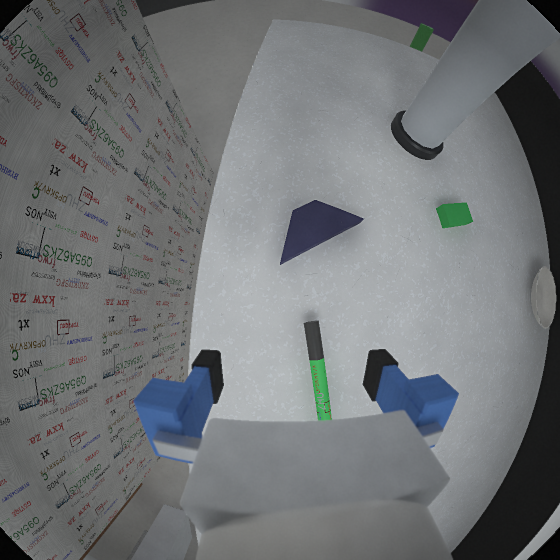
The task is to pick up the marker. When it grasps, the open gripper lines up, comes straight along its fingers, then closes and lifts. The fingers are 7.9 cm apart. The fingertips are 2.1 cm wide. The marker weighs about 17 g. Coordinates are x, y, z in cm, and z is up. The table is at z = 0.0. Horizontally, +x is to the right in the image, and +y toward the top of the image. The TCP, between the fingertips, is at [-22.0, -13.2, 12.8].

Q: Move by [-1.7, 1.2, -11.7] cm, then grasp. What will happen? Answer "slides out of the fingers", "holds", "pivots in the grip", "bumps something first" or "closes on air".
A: bumps something first

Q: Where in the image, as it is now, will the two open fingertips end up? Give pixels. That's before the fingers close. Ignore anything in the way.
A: [232, 326] and [309, 327]

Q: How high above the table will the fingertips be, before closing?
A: 1.1 cm
